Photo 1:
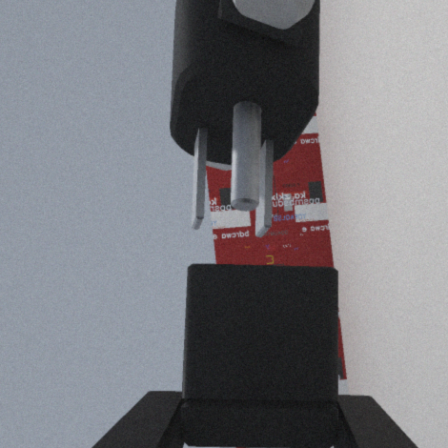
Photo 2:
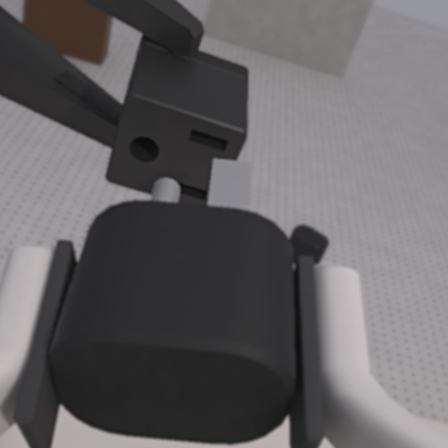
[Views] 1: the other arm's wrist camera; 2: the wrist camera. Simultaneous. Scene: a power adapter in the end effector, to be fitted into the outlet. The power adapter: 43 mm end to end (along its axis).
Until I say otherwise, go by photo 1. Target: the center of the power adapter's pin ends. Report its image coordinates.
(236, 219)
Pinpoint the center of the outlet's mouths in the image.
(262, 285)
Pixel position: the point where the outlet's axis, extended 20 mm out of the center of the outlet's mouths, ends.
(265, 170)
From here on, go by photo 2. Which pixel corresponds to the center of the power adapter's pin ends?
(200, 190)
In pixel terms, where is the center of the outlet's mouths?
(173, 158)
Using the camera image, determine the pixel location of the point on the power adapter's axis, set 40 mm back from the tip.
(173, 378)
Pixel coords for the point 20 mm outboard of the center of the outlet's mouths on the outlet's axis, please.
(162, 228)
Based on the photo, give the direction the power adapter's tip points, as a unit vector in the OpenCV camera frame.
[0.07, -0.75, 0.65]
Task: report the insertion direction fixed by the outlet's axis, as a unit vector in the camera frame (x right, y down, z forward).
[0.05, -0.76, 0.65]
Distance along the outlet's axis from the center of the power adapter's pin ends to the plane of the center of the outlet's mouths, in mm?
13.2 mm
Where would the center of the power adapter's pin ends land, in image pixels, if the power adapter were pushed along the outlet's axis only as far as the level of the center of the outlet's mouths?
(204, 146)
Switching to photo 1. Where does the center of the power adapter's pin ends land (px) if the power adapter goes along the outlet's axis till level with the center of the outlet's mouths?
(234, 291)
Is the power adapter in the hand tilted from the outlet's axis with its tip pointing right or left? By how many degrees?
0 degrees
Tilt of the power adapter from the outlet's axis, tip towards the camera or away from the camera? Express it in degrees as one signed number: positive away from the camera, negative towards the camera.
2
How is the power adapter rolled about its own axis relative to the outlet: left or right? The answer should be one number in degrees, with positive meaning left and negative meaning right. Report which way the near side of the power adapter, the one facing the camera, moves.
-16
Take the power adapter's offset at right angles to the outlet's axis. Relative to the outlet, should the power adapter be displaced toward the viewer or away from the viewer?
Toward the viewer
